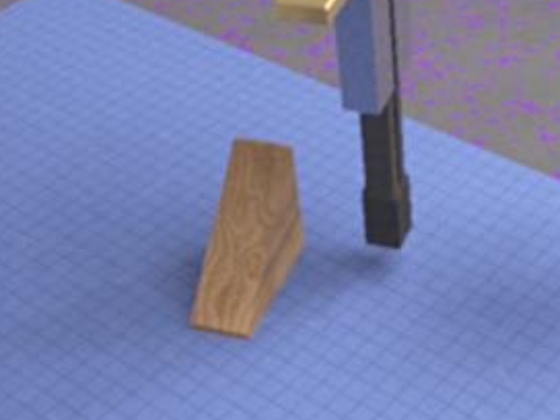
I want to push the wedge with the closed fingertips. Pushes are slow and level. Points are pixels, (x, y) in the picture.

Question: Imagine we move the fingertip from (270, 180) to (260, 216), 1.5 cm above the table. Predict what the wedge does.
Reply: It slides along with almost no turn.
